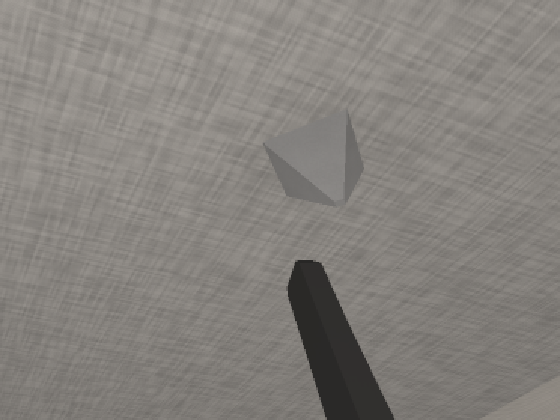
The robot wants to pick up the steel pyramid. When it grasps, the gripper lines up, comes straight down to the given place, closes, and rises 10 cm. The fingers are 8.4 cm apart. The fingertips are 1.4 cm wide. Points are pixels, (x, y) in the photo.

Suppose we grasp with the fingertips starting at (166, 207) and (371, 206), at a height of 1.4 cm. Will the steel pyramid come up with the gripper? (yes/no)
no
